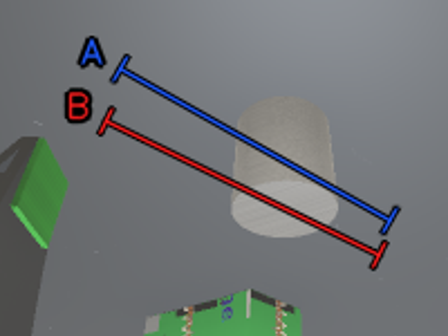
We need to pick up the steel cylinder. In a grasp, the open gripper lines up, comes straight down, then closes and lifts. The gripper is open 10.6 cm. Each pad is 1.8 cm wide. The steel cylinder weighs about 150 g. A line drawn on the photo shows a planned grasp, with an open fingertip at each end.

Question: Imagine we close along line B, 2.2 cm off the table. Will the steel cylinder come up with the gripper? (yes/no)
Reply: yes
